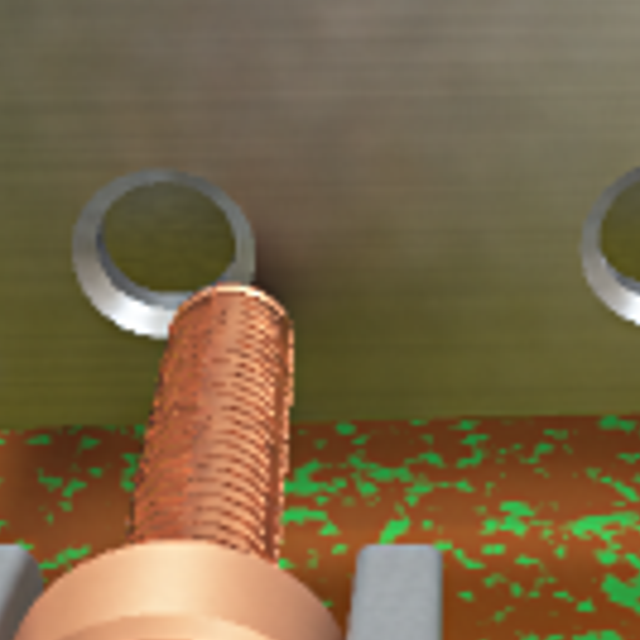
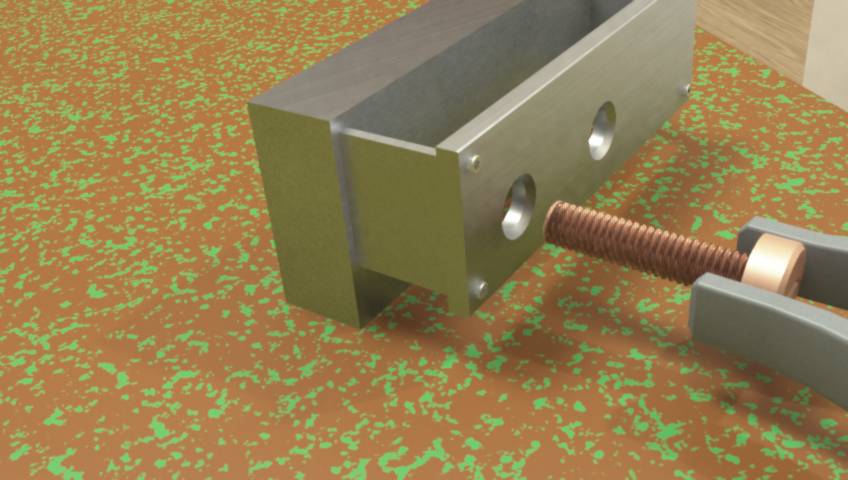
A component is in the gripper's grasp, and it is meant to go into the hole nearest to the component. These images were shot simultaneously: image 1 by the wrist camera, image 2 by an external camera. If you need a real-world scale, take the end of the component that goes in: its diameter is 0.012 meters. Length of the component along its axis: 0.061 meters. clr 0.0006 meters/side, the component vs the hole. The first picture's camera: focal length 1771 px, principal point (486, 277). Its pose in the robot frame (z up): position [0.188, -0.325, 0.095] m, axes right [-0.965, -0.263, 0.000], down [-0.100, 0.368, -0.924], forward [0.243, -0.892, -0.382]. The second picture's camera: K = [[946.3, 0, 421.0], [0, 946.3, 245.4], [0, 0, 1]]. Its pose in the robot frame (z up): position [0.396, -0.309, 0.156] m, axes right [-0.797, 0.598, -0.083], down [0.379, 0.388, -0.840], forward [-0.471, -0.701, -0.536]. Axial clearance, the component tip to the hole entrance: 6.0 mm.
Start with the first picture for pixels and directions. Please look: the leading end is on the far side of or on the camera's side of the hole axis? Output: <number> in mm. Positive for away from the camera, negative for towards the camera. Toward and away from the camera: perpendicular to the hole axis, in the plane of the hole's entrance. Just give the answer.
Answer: 4
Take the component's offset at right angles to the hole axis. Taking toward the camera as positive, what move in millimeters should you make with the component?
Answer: 4 mm
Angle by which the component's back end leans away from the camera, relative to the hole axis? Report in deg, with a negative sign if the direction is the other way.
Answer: 2.1
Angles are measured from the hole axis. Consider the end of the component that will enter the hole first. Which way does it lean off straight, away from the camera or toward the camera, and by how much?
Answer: Toward the camera, 2.1°
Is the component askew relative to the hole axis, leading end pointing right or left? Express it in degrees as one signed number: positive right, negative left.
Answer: -1.3
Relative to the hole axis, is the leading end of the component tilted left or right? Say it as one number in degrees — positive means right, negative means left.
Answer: -1.3
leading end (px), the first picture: (231, 338)
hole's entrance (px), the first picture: (164, 254)
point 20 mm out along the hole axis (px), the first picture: (137, 341)
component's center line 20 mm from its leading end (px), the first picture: (216, 446)
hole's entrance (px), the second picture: (519, 206)
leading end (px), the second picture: (552, 221)
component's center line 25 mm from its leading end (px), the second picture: (643, 248)
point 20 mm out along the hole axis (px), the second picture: (591, 225)
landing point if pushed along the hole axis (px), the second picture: (532, 216)
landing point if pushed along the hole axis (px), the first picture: (236, 313)
